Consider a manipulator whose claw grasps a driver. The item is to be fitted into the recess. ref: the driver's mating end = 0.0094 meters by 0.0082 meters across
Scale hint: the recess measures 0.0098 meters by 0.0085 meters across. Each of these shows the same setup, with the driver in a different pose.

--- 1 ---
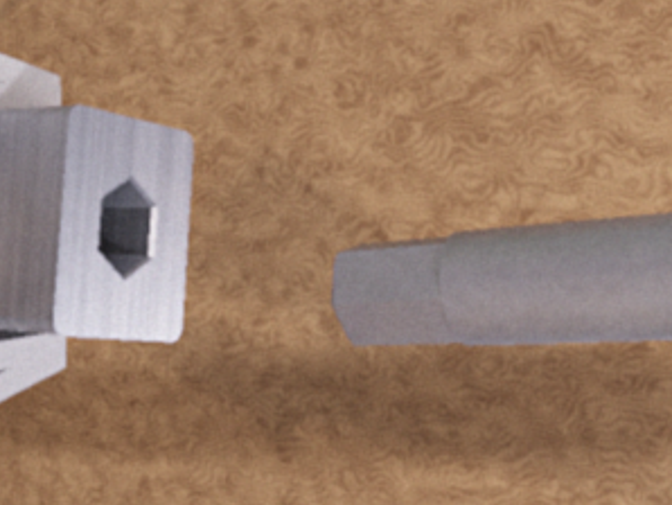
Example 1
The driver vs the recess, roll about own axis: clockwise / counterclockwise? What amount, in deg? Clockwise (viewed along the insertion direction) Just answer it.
clockwise, 16 deg
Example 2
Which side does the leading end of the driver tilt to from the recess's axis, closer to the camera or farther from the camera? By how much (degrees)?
closer, 1 deg
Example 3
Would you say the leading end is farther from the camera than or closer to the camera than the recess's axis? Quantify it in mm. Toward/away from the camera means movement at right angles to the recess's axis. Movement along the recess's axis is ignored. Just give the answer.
farther, 2.5 mm
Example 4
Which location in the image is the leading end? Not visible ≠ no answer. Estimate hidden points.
(352, 294)
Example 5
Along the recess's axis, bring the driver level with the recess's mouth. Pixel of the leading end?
(141, 280)
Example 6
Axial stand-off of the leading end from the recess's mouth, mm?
22.9 mm

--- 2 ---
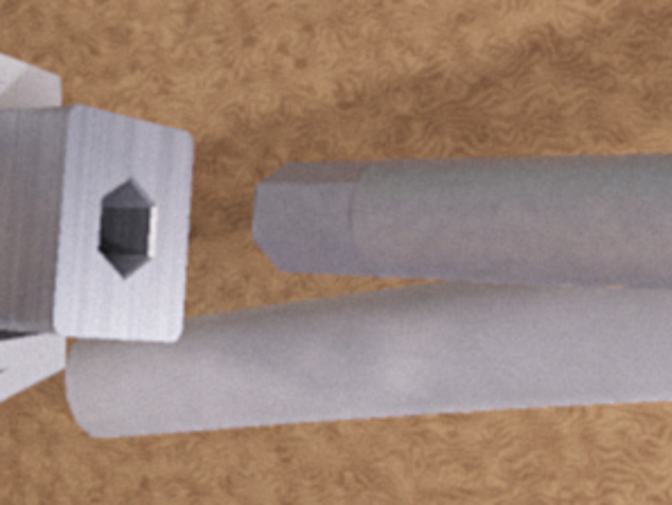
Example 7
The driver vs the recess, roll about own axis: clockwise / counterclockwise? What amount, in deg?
0 deg
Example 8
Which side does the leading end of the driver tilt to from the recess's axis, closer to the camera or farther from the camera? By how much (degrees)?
farther, 3 deg
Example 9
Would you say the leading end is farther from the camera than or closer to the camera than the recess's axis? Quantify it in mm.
closer, 4.3 mm
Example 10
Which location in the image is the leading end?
(277, 216)
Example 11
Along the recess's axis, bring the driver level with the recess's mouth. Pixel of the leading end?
(101, 213)
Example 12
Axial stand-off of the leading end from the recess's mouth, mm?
19.3 mm

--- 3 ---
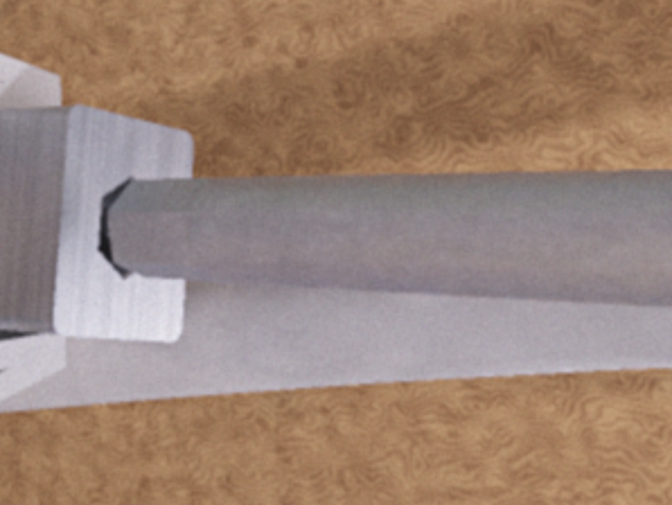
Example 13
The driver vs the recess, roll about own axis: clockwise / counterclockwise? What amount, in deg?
counterclockwise, 16 deg
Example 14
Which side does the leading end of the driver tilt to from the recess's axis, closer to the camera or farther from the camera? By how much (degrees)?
farther, 2 deg
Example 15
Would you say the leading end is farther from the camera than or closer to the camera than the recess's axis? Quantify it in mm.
closer, 4.7 mm
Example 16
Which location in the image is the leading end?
(133, 228)
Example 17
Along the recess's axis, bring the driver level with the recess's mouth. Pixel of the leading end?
(98, 227)
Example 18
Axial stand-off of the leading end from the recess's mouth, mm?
4.3 mm

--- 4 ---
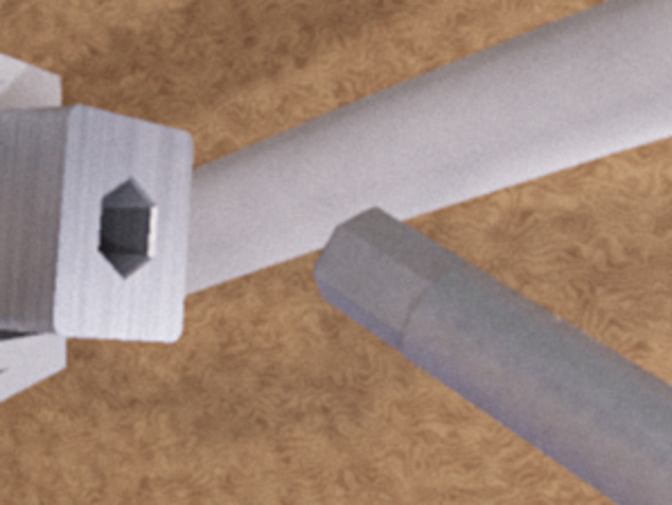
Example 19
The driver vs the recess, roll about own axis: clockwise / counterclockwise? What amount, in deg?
0 deg
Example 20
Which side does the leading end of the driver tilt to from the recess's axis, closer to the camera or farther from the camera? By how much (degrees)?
farther, 1 deg
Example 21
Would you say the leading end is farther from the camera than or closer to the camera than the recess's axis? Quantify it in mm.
farther, 0.8 mm
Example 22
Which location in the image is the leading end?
(344, 249)
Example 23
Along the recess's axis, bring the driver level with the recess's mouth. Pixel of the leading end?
(132, 240)
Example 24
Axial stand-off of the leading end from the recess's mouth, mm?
22.9 mm
